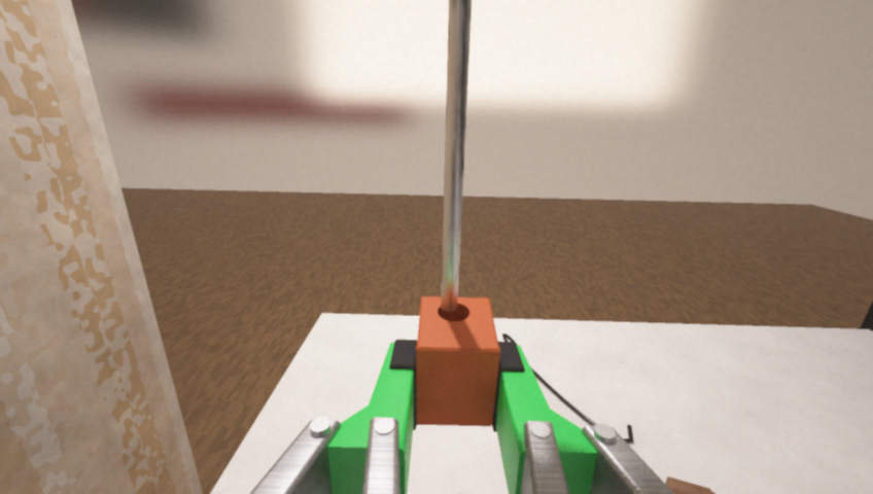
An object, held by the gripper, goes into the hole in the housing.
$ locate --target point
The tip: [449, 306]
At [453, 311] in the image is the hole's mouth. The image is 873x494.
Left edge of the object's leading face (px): [440, 306]
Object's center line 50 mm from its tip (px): [454, 159]
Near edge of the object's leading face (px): [448, 311]
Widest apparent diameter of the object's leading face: 16 px
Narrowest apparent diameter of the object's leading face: 9 px
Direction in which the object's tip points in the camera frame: [-0.02, 0.90, 0.44]
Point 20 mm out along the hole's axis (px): [455, 258]
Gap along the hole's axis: 0.2 mm
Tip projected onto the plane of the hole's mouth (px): [449, 307]
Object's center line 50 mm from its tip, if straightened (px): [454, 159]
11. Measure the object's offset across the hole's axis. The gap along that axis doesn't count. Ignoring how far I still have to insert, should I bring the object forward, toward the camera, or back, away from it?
I should bring it forward.
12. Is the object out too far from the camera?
Yes
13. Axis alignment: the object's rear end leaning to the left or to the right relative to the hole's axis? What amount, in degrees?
0°
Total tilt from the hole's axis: 0°
